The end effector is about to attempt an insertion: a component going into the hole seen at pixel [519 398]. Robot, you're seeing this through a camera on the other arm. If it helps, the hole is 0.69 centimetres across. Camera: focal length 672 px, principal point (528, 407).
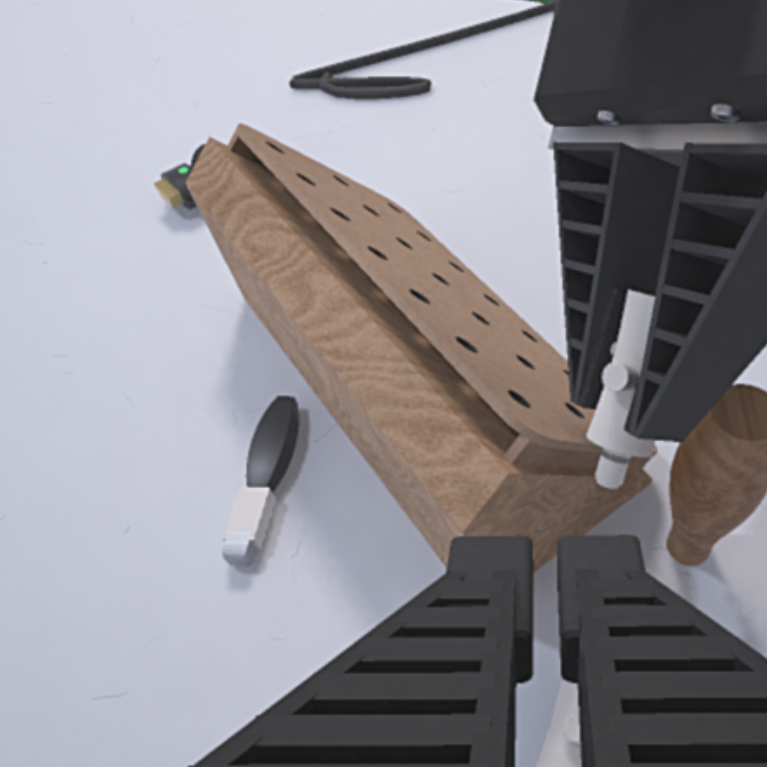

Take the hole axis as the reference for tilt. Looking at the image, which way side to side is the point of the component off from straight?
Right
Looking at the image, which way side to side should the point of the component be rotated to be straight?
Left
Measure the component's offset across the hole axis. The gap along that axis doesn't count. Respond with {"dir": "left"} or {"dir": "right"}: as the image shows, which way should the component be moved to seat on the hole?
{"dir": "left"}
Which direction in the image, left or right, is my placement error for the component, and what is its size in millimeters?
Right, 30 mm
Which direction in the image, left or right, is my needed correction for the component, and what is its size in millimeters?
Left, 30 mm
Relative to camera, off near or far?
Near
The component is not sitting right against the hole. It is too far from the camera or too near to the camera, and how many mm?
Too near to the camera, by 14 mm.
